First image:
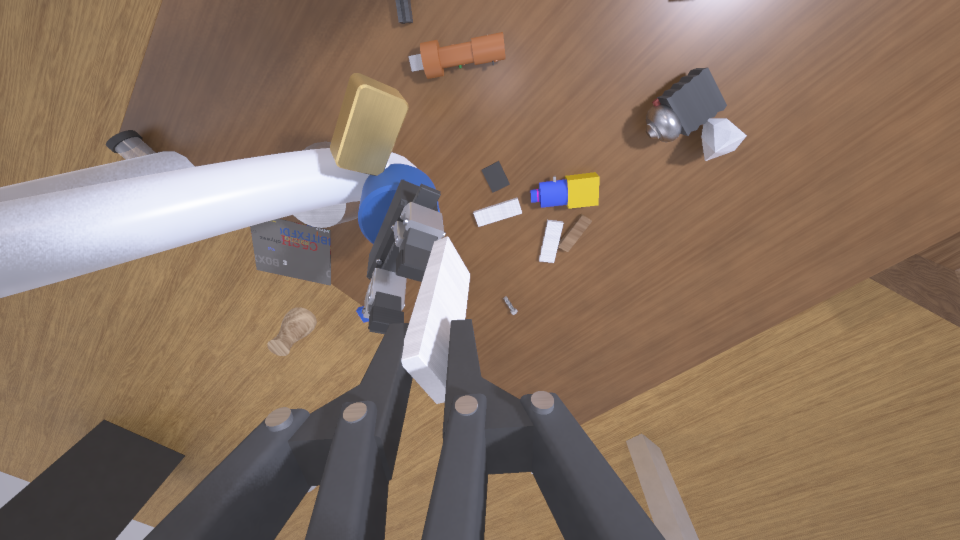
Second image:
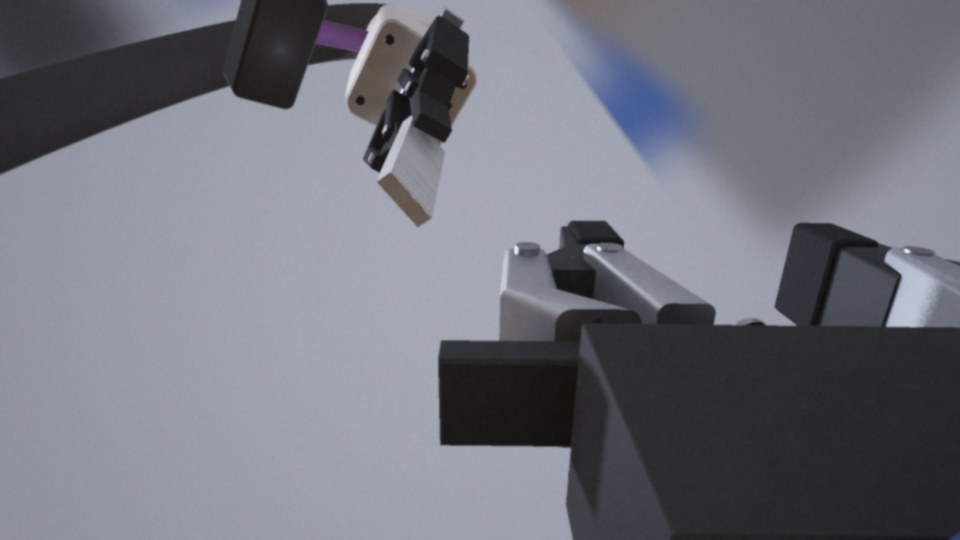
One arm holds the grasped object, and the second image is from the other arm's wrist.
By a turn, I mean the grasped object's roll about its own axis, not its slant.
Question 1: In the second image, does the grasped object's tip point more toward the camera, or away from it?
Toward

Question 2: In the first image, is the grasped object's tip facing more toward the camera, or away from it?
Away

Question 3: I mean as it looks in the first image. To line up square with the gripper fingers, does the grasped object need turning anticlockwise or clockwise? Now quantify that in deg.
22° clockwise

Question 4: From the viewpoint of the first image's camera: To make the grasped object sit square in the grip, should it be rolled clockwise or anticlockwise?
Clockwise
